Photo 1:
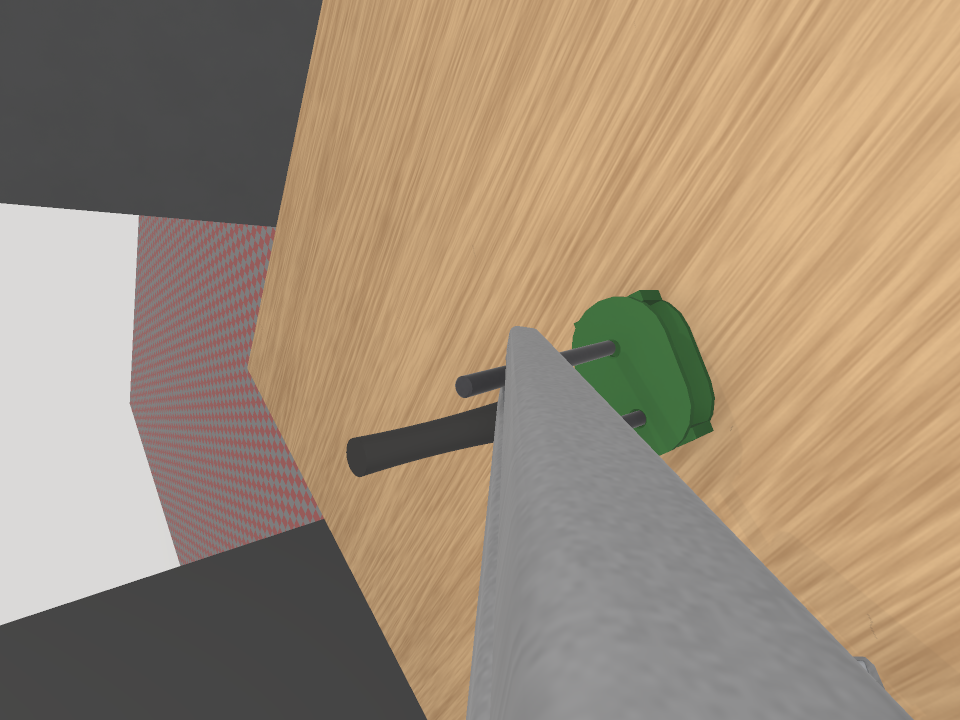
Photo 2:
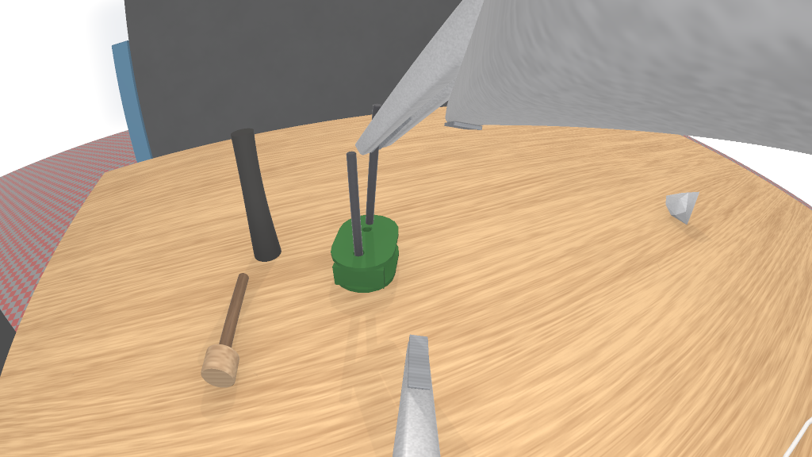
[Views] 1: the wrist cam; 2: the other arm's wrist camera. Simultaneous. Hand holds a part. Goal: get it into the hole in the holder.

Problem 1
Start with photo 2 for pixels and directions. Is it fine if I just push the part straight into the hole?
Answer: Not yet. Swing the part's tail end 5° left and 6° farther from the camera, pivoting on its tip. Move the part 1.5 mm left. Then guide it straight in.
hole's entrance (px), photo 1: x=611, y=349
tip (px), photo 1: x=609, y=347
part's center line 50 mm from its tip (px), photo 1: x=502, y=376
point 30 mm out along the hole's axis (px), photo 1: x=544, y=358
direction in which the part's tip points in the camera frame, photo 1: [0.62, -0.13, 0.77]
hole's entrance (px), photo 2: x=366, y=228
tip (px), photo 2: x=369, y=222
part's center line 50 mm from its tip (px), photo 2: x=375, y=131
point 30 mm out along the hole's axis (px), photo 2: x=363, y=175
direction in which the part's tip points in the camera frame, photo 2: [-0.11, 0.77, 0.63]
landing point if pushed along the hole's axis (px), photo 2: x=369, y=228
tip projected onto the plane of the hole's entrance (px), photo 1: x=616, y=346

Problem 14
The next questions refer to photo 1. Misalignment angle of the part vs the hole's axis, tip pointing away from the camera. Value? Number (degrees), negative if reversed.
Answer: 7
